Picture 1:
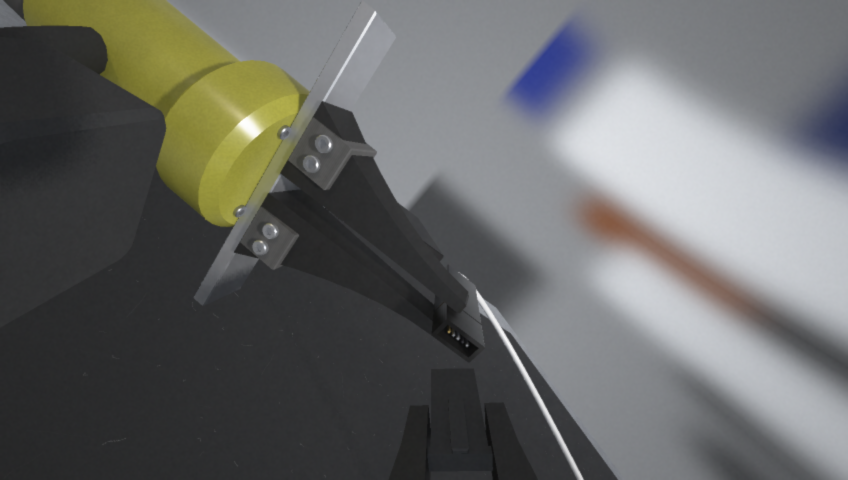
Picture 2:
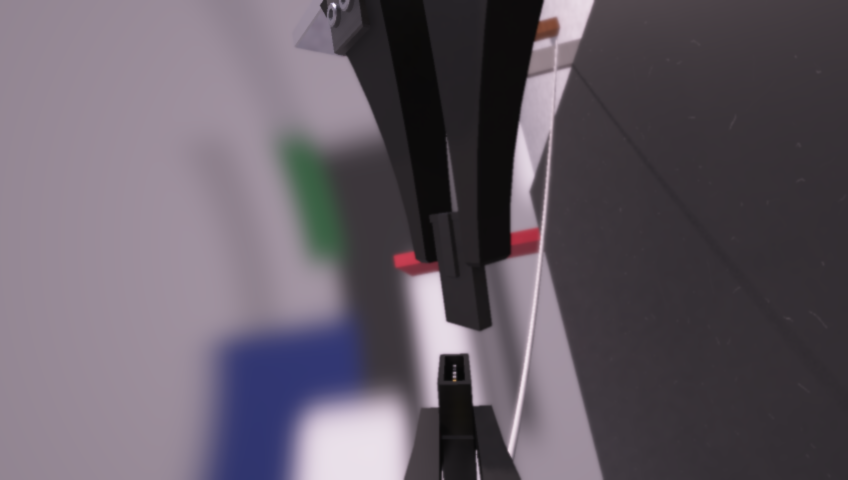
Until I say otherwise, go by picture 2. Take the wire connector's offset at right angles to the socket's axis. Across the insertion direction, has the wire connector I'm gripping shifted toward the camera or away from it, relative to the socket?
It has shifted away from the camera.
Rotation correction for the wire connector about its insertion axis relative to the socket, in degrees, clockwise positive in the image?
+41
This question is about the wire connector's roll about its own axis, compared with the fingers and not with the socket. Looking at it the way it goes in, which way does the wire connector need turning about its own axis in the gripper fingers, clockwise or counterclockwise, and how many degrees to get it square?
3° counterclockwise
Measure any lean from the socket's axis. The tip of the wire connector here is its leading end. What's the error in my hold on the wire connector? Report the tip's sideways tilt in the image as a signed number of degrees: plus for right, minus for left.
4°
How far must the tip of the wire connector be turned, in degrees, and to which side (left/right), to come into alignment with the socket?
4 degrees, left
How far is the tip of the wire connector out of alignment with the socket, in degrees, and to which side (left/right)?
4 degrees, right
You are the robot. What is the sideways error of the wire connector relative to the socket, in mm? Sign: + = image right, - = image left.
+4.3 mm
